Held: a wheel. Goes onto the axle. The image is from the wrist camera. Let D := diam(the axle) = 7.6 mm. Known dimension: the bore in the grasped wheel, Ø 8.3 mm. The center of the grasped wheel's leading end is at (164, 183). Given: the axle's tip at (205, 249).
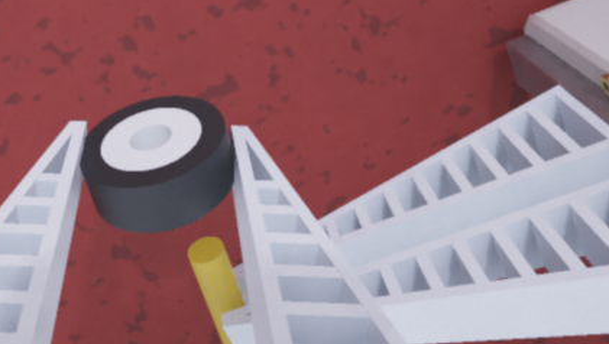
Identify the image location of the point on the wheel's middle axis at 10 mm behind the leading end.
(152, 142)
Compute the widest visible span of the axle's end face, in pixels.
37
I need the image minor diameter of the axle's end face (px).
25
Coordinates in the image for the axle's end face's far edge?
(200, 238)
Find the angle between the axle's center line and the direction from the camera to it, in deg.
50.7
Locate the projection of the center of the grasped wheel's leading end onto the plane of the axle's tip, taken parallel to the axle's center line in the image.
(191, 250)
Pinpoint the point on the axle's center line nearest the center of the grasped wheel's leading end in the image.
(179, 181)
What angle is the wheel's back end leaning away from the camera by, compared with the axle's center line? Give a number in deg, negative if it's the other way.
-4.6
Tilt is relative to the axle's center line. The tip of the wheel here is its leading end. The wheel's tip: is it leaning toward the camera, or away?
away
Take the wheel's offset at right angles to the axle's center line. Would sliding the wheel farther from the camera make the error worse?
Yes
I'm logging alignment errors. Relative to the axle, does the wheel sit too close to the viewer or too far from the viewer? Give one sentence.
It sits too far from the viewer.
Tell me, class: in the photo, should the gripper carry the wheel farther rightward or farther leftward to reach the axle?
It should carry it farther rightward.
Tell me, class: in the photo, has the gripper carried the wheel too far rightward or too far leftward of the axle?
It has carried it too far leftward.
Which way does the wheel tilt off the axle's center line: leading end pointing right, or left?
Left
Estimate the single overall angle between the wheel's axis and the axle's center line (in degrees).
5.9
